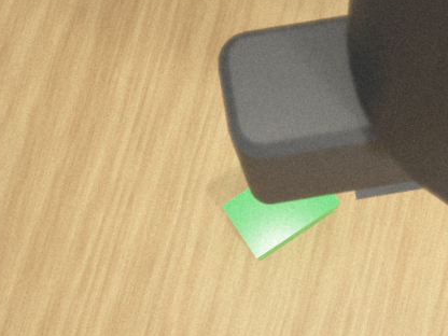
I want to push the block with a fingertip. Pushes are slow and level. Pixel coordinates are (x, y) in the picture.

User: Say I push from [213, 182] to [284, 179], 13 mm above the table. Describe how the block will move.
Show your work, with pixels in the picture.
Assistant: In the picture, it goes mostly right.
The center of mass is at [281, 208].
The push's line passes above the center of mass.
Pushing right, above the center of mass, turns it clockwise.
Answer: It slides, and turns clockwise by about 20° (seen from above).
